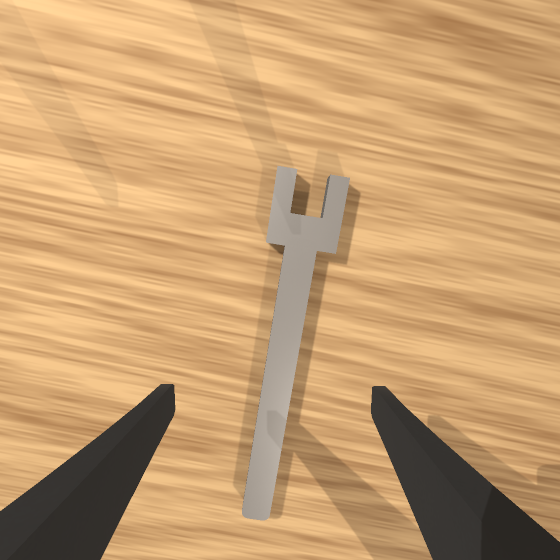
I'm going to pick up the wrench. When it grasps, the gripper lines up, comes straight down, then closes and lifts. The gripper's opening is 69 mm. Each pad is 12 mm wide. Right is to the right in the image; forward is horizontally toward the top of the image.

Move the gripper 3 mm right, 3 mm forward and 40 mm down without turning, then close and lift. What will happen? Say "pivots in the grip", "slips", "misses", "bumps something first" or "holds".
misses
